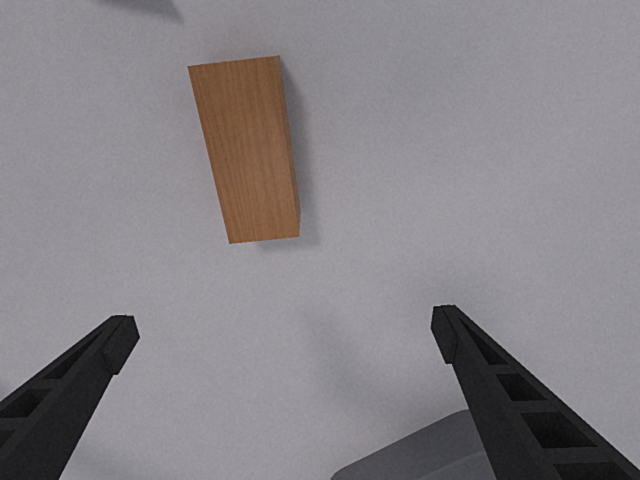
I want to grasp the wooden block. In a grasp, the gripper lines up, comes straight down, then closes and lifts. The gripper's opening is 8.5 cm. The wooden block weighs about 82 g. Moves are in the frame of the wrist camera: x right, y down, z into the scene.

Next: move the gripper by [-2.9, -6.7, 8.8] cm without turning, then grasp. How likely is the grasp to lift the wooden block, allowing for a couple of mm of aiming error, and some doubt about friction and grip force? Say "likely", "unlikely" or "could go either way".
could go either way

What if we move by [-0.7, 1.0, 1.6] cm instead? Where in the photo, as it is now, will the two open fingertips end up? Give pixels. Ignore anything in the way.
[139, 346] and [396, 338]

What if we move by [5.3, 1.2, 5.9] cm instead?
[320, 322] and [511, 316]

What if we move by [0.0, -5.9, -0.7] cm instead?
[125, 114] and [438, 105]
